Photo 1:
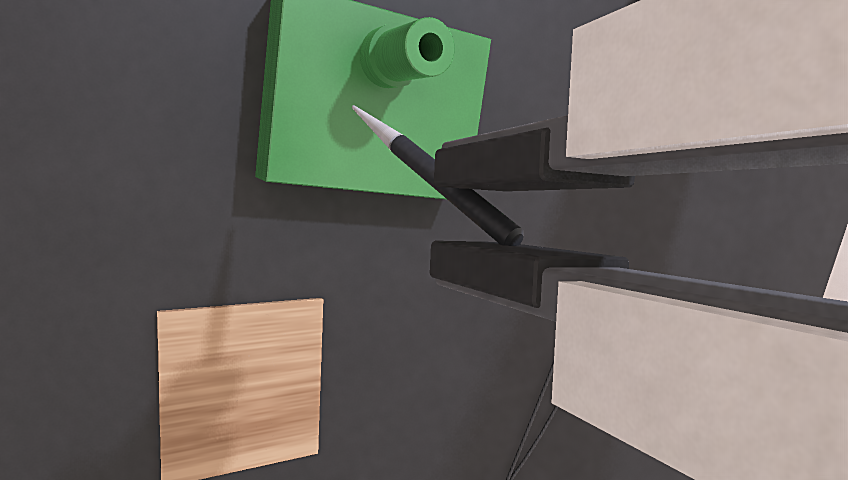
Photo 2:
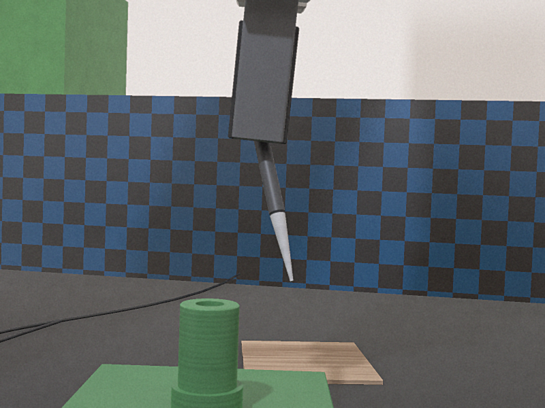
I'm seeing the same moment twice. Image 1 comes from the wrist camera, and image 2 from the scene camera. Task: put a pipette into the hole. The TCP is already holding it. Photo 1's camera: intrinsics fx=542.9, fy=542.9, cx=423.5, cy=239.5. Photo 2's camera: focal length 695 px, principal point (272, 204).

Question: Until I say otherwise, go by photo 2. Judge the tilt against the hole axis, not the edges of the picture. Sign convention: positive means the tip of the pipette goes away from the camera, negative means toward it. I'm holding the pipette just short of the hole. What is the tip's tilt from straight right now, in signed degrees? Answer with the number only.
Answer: -23
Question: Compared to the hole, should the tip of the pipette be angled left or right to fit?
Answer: Left.
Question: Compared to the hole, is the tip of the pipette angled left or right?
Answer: Right.
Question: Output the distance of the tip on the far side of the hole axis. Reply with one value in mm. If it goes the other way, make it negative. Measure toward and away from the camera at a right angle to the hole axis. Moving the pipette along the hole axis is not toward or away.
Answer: 24
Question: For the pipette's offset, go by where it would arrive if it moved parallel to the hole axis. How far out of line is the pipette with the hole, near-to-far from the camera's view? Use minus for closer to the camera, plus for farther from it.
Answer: +24 mm
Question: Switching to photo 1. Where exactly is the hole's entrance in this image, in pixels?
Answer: (430, 47)
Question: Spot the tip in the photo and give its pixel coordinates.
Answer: (353, 107)
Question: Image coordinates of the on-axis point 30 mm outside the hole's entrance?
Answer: (480, 35)
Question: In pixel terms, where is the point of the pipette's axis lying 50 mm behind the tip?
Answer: (449, 185)
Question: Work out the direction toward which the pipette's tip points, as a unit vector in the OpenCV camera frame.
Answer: [-0.57, -0.55, 0.61]
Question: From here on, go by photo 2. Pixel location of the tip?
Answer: (291, 281)
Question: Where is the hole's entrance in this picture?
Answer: (209, 303)
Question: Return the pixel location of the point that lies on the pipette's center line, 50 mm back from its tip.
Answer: (264, 155)
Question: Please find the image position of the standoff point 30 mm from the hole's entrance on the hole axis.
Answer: (212, 210)
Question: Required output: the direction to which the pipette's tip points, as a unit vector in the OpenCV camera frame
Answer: [0.19, 0.92, -0.34]
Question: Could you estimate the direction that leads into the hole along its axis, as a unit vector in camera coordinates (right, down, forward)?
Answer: [-0.03, 1.00, 0.04]
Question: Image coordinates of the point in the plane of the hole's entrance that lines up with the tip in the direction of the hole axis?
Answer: (291, 293)
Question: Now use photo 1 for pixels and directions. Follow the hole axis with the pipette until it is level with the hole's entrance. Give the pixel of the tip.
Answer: (348, 107)
